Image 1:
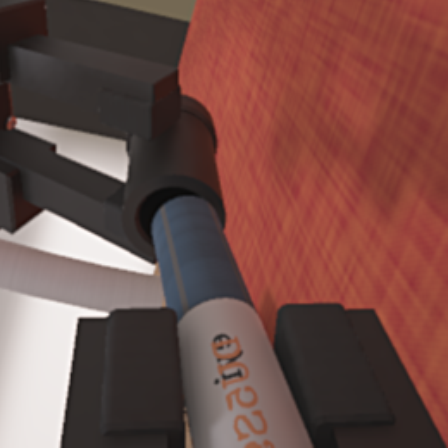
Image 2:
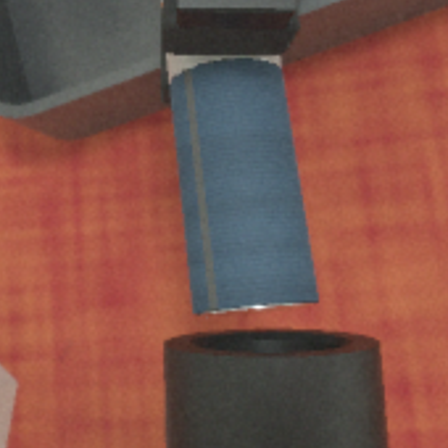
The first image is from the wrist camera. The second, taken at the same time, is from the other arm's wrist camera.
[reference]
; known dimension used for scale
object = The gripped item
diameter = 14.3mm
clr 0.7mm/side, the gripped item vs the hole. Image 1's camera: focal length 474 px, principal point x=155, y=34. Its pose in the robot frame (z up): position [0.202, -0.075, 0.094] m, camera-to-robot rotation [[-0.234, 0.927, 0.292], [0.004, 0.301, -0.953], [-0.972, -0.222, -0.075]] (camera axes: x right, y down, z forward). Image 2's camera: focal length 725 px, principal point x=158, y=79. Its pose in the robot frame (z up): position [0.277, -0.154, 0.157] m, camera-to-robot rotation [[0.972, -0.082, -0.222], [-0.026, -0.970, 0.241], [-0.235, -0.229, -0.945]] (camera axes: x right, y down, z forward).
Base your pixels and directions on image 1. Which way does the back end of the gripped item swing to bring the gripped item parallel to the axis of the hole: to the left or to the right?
left
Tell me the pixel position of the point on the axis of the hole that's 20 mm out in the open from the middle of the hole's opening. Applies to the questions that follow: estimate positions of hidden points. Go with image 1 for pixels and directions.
x=176, y=294
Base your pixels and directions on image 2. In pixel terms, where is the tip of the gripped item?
x=256, y=310
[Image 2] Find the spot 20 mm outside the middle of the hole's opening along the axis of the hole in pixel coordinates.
x=260, y=157
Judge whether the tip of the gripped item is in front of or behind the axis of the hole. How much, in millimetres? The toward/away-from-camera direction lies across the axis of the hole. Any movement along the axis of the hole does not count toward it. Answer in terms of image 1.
in front, 0.9 mm
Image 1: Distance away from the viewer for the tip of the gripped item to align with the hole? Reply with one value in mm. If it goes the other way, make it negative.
0.9
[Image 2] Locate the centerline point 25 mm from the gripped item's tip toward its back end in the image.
x=228, y=101
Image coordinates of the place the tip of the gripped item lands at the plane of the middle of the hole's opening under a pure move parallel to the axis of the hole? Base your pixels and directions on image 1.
x=184, y=215
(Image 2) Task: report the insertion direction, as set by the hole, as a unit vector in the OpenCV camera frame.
[0.02, 0.97, -0.22]
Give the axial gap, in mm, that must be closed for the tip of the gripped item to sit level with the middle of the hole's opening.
2.9 mm
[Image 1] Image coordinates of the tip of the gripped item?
x=185, y=225
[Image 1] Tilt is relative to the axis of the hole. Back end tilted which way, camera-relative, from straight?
Toward the camera.
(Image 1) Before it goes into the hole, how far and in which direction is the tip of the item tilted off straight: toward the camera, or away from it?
4° away from the camera
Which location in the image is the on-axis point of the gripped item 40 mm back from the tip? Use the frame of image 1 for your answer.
x=240, y=413
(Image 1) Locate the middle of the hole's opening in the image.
x=173, y=219
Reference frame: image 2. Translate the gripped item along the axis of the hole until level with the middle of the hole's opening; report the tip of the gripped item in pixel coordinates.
x=257, y=338
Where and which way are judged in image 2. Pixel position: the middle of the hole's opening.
x=269, y=340
